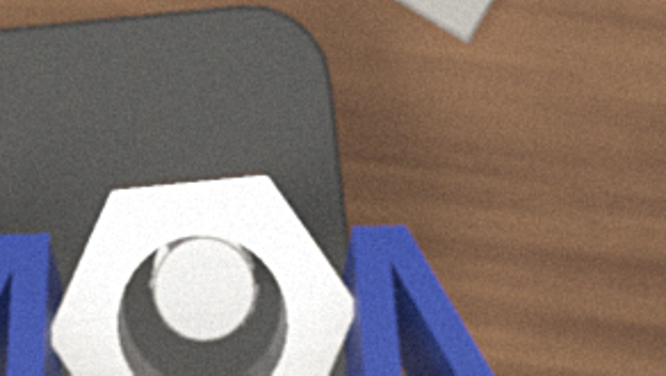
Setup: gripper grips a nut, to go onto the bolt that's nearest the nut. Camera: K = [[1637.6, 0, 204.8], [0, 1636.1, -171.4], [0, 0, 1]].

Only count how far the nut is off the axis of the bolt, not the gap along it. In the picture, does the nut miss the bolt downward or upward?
It misses upward in the picture.

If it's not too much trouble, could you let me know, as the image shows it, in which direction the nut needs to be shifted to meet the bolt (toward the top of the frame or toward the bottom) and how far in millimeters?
Toward the bottom of the frame, 6.3 mm

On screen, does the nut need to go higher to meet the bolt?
No
